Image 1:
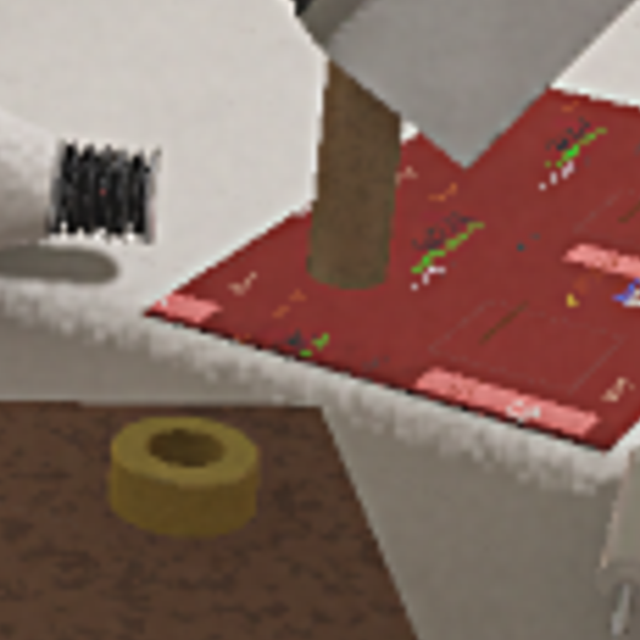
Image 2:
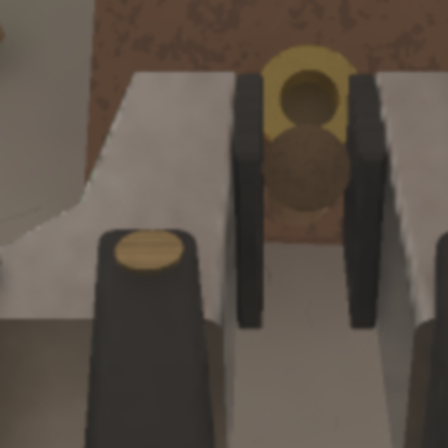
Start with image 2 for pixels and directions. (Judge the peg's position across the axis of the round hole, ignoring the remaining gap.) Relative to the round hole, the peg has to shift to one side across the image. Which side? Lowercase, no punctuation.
right
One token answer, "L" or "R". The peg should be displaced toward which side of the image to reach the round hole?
R
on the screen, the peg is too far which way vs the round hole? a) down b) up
a
